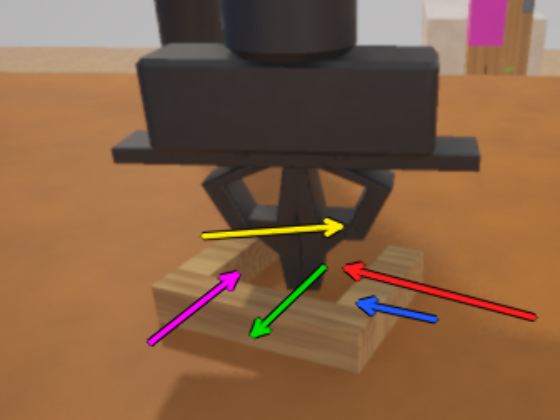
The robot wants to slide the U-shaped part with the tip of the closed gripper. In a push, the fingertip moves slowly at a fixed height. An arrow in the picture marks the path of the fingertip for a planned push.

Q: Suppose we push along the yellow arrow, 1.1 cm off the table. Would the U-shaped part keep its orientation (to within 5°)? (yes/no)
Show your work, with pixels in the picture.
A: The push goes from (203, 236) to (339, 226).
In the picture, it goes mostly right.
The center of mass is at (286, 294). Projected to the push's height, it's at (285, 286).
The push's line passes above the center of mass.
Pushing right, above the center of mass, turns it clockwise.
Answer: no
